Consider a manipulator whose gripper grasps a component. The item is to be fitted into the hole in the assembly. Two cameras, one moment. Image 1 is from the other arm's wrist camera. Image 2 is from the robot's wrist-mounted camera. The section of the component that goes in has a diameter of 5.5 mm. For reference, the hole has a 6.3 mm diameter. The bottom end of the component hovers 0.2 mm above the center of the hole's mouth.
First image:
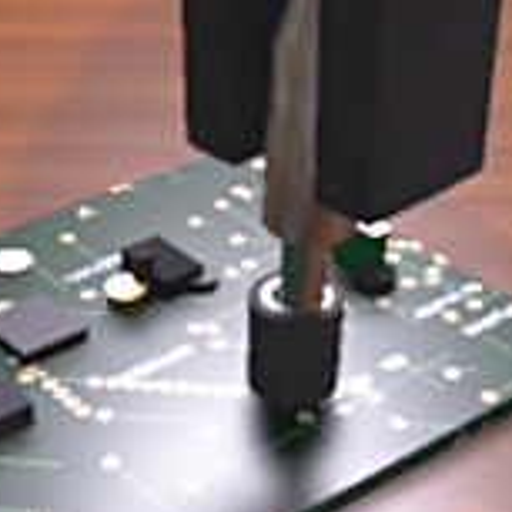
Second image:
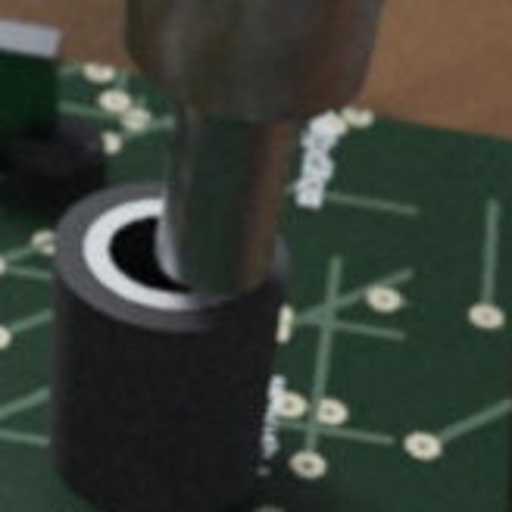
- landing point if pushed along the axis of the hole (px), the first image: (301, 306)
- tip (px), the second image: (211, 271)
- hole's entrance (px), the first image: (296, 295)
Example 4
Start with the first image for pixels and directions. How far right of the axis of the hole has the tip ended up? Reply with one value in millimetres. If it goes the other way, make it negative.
+0.6
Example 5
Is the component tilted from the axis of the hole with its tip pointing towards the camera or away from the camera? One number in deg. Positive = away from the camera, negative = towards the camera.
+1
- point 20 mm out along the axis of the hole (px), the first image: (304, 134)
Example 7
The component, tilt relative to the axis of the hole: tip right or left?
left
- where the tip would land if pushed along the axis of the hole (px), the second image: (211, 276)
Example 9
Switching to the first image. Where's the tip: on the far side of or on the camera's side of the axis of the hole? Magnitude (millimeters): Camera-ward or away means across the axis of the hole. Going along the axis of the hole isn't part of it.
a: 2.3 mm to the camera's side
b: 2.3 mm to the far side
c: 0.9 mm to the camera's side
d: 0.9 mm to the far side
a
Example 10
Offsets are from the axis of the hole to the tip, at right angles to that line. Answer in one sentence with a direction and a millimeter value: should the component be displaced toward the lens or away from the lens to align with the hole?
It should be displaced 2.3 mm away from the lens.
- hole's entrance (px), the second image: (171, 254)
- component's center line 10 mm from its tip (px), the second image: (242, 71)
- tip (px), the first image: (301, 304)
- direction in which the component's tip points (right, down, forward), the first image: [-0.02, 0.73, 0.69]
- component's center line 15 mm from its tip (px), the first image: (311, 187)
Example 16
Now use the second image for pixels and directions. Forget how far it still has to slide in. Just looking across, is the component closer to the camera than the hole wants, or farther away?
closer
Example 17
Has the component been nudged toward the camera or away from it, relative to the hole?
Toward it
